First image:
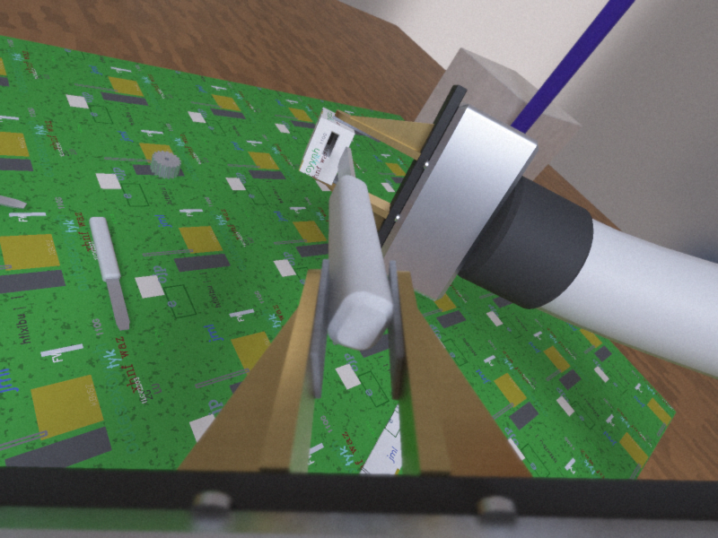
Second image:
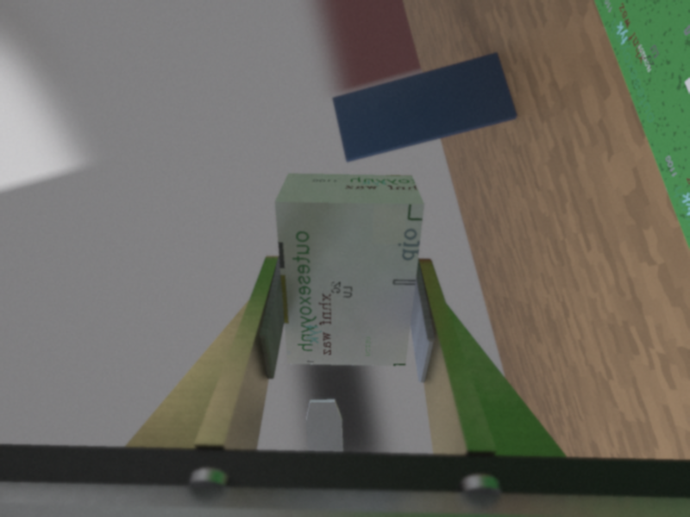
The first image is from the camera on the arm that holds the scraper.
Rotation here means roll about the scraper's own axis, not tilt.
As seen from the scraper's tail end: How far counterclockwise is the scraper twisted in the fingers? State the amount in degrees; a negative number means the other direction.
-26
